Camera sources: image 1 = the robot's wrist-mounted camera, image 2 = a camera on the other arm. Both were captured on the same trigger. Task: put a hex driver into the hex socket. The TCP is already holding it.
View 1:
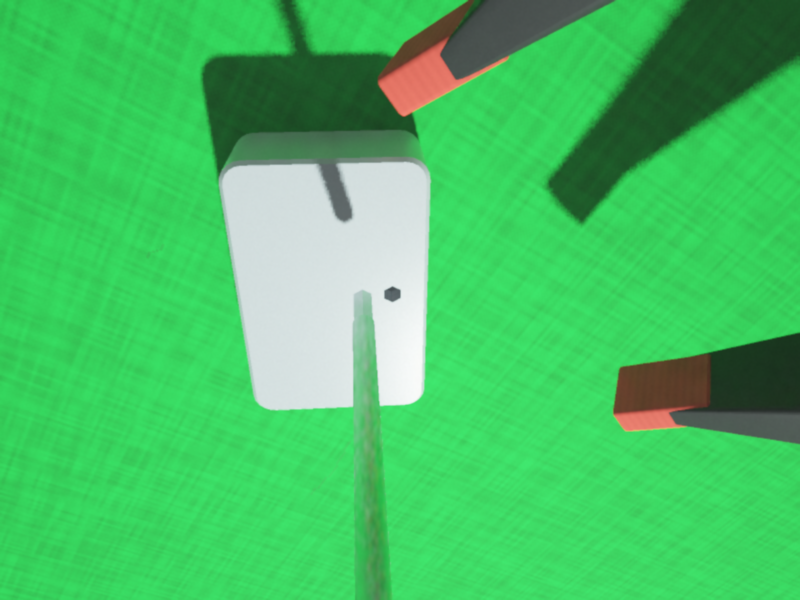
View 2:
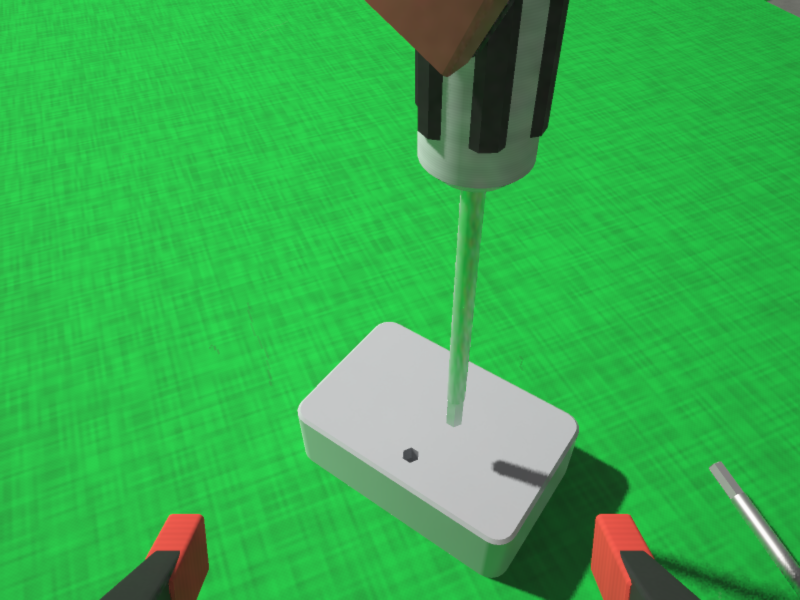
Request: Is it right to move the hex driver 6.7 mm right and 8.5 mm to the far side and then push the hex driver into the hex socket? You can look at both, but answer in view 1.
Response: Yes. It's already straight, so go ahead.
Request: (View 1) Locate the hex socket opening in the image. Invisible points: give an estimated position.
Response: (392, 294)
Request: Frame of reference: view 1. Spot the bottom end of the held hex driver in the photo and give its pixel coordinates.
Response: (362, 297)
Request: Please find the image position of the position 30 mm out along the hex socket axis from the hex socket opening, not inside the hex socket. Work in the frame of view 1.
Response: (401, 372)
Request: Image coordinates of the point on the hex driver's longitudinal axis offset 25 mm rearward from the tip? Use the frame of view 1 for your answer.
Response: (365, 371)
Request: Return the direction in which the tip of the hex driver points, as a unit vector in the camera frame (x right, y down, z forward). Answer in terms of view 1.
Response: [-0.06, -0.53, 0.84]
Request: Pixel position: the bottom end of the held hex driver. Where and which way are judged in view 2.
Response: (453, 420)
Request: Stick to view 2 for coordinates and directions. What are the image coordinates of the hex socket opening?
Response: (410, 455)
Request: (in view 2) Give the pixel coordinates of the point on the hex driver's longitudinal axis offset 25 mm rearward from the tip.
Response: (459, 357)
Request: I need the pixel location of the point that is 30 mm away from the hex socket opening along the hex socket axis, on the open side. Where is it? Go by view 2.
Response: (410, 386)
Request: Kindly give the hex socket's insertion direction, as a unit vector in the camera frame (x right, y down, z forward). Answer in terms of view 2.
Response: [0.01, 0.70, 0.72]
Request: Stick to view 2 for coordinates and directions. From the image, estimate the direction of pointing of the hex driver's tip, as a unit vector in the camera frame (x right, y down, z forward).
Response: [0.01, 0.70, 0.72]
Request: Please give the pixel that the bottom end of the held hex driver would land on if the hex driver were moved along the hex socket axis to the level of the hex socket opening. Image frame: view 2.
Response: (451, 451)
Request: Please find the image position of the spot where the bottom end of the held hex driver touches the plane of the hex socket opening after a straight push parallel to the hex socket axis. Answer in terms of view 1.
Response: (361, 265)
